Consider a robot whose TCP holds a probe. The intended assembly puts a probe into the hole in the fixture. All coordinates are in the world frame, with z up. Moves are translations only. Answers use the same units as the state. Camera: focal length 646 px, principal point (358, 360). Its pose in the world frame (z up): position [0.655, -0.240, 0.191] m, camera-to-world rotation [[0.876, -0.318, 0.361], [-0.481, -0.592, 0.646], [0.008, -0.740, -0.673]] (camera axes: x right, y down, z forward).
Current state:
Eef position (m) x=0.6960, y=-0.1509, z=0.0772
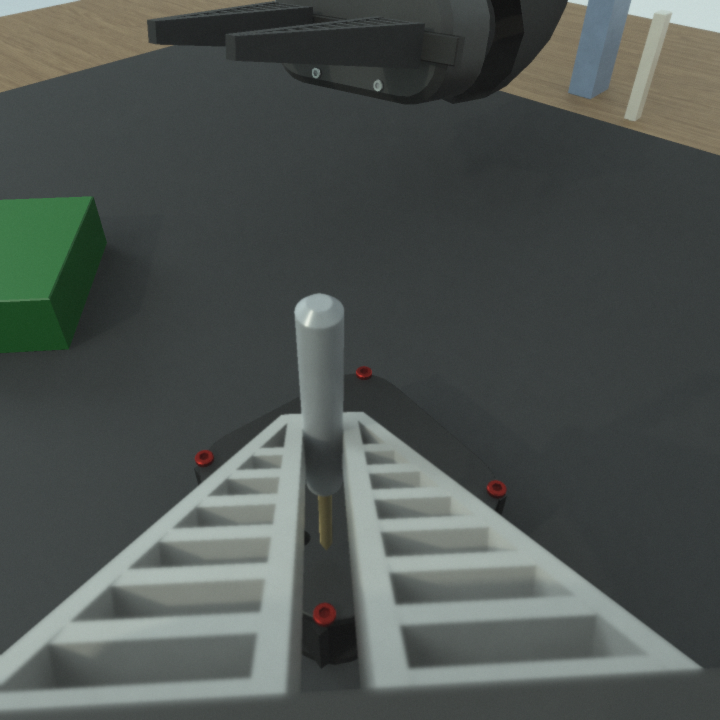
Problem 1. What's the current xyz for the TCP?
x=0.6960, y=-0.1509, z=0.0772
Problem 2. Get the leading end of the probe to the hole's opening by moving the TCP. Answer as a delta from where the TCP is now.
x=-0.0039, y=0.0086, z=-0.0034
